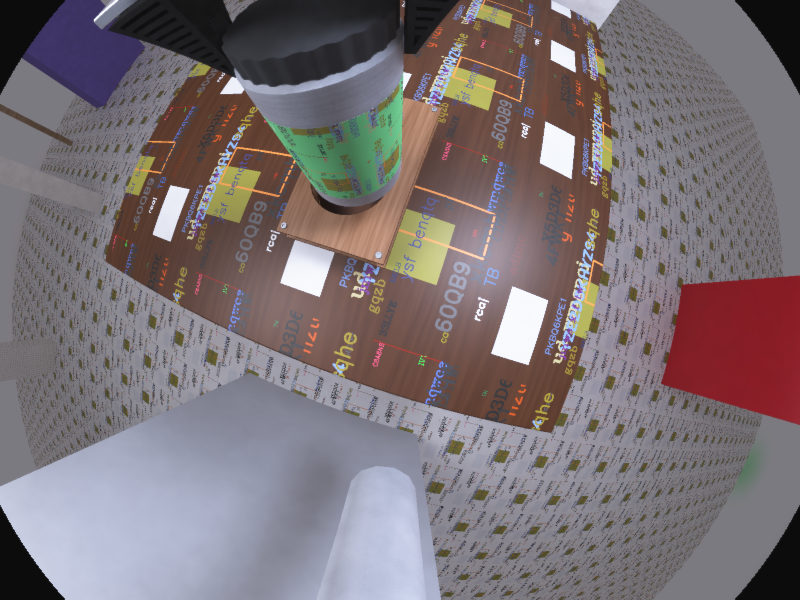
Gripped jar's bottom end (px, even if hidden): [355, 165]
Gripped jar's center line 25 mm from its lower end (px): [349, 146]
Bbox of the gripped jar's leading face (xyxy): [314, 132, 398, 204]
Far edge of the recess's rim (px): [339, 146]
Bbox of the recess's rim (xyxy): [310, 143, 390, 214]
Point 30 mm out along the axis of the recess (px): [342, 159]
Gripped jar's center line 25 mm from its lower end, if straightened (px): [349, 146]
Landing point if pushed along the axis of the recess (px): [362, 188]

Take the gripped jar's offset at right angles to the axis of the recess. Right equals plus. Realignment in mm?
-7 mm

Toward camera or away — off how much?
14 mm toward the camera.

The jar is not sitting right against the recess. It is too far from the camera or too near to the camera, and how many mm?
Too near to the camera, by 14 mm.

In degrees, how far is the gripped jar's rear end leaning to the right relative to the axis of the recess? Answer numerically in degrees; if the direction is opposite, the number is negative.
0
